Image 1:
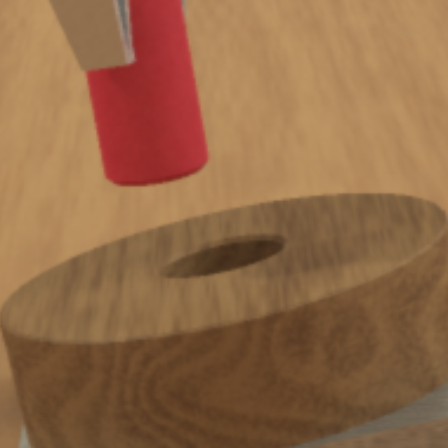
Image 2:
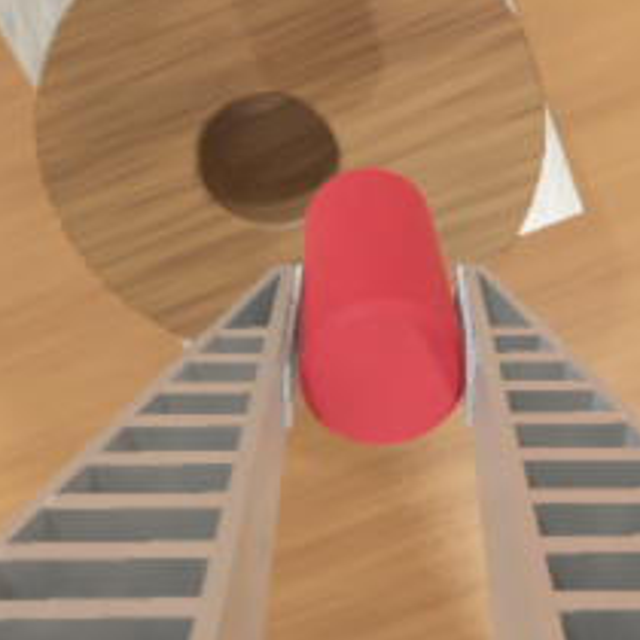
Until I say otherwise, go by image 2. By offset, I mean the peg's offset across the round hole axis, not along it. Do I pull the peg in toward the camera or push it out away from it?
Pull it in toward the camera, 1.0 mm.
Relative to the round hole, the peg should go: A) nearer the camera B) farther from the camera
A
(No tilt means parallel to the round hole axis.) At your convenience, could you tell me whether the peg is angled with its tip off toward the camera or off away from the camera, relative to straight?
Away
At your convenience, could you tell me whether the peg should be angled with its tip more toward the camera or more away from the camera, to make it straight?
Toward
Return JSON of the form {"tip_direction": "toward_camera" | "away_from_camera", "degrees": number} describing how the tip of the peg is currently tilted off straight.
{"tip_direction": "away_from_camera", "degrees": 3}
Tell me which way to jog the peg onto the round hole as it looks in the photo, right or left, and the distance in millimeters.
Left, 17.0 millimeters
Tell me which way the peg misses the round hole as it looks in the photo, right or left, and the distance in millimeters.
Right, 17.0 millimeters
